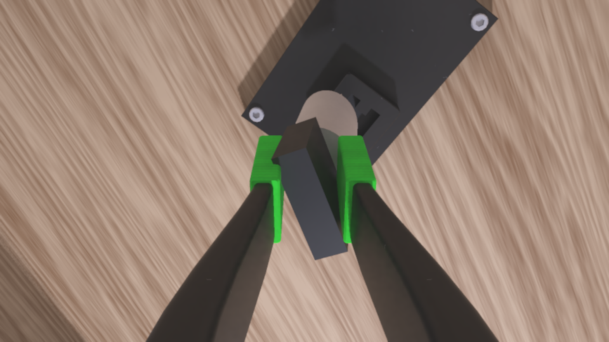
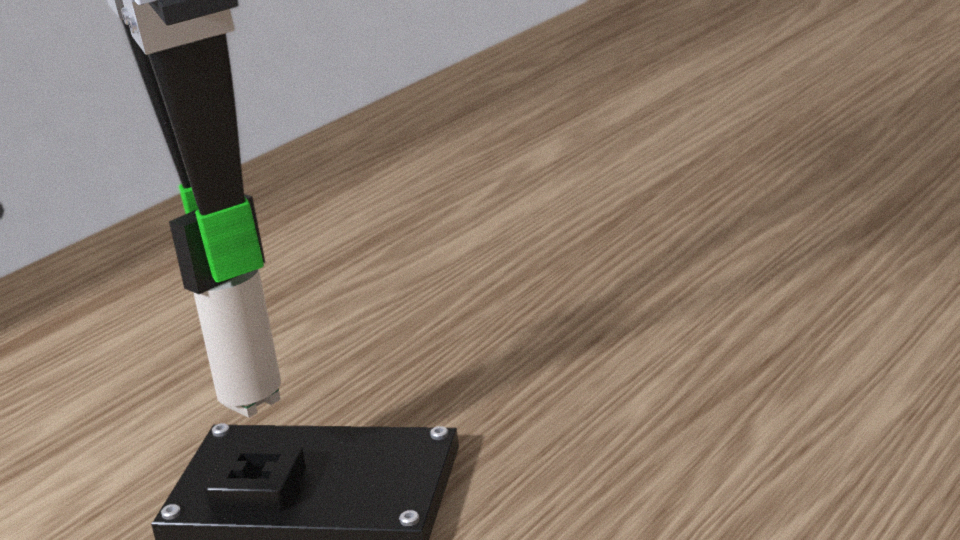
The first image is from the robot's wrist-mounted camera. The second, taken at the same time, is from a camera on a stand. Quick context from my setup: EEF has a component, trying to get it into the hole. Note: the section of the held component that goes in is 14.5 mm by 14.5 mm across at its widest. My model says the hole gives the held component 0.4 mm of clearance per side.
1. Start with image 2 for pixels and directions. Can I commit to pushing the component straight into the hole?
No. Turn the component 33° counterclockwise, as seen from its rear end. Shift the component 3.7 mm left and 10.7 mm to the near side. Then push it straight in.

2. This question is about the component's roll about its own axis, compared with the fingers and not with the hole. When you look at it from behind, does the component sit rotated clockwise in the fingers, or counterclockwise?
counterclockwise

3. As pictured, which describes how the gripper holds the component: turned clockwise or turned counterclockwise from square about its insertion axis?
It's held turned counterclockwise from square.
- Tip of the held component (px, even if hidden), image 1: (330, 117)
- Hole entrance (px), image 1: (354, 118)
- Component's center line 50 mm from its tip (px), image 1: (319, 165)
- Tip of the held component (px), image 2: (252, 403)
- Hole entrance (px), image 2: (254, 466)
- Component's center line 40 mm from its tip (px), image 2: (231, 304)
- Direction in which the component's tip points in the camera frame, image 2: [0.11, 0.90, 0.42]
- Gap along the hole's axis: 19.0 mm
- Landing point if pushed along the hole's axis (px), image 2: (261, 447)
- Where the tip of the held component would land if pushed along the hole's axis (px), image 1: (332, 104)

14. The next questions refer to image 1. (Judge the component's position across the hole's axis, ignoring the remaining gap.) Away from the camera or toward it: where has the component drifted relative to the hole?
Toward it

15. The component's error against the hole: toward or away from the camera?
Toward

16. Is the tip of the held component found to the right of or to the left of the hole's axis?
Left
